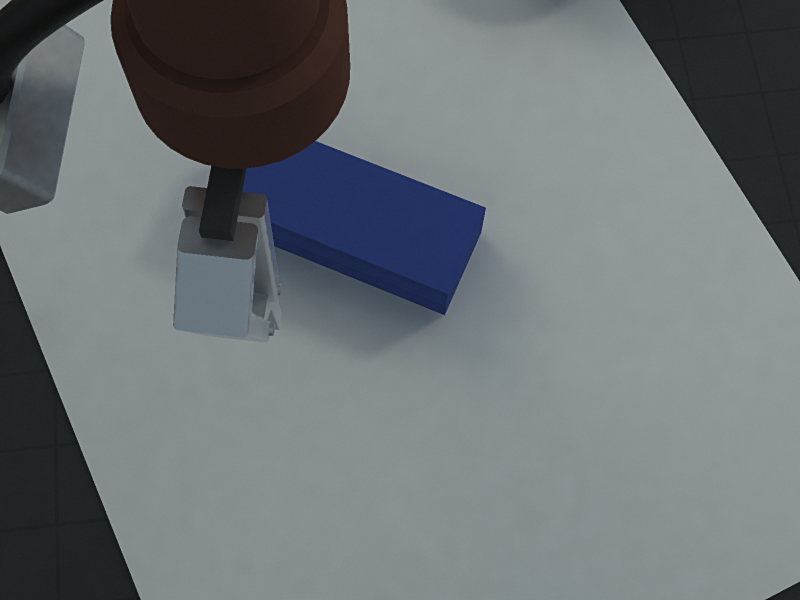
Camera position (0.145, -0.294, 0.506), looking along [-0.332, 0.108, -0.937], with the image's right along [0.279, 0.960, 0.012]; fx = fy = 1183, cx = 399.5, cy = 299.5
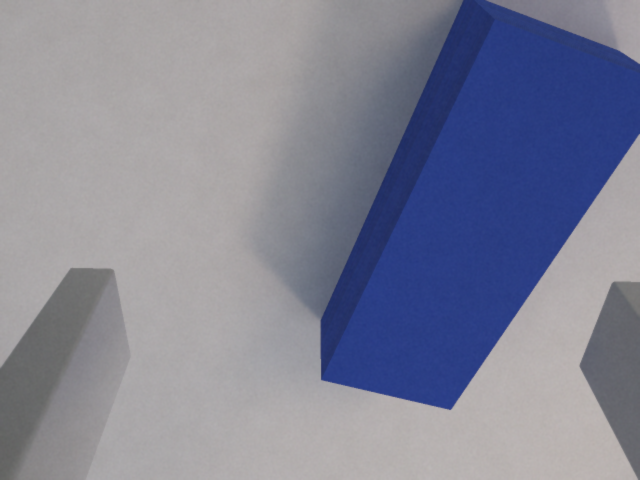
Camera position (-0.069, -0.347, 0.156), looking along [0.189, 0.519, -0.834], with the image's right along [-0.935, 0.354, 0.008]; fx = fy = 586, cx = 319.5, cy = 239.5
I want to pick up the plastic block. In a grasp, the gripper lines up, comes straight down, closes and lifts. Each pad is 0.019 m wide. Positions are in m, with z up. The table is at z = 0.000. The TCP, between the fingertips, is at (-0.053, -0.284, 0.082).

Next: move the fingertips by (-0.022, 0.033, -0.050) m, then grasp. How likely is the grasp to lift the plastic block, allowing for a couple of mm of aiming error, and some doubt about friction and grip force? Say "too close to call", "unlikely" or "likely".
unlikely

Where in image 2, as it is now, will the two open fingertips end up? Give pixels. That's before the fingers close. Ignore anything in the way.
(317, 255) and (619, 263)

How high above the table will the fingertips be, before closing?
0.032 m
